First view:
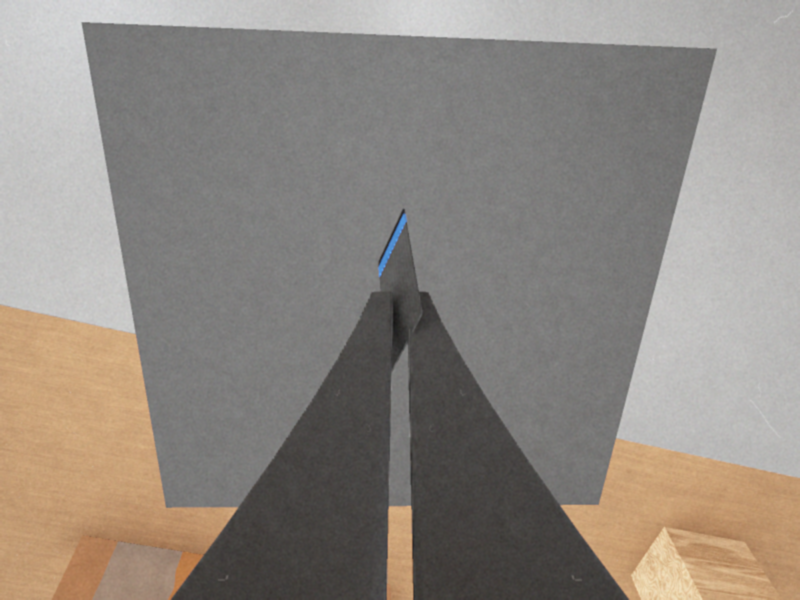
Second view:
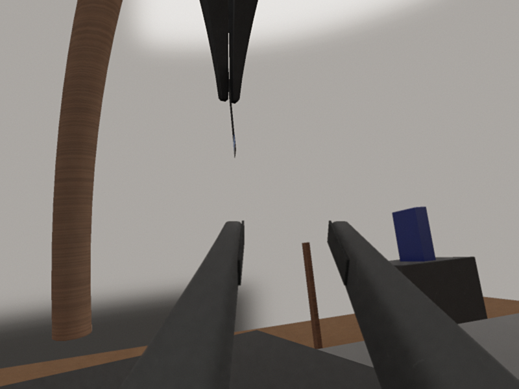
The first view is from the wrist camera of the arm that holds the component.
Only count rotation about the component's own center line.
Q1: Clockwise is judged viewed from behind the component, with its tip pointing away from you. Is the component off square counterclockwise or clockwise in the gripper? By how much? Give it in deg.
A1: 24° clockwise
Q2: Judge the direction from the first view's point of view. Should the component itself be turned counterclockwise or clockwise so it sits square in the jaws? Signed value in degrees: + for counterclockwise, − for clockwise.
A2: 24
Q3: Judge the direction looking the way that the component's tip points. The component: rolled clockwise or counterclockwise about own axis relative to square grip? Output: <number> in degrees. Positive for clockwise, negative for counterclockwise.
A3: 24
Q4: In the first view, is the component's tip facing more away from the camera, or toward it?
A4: Away
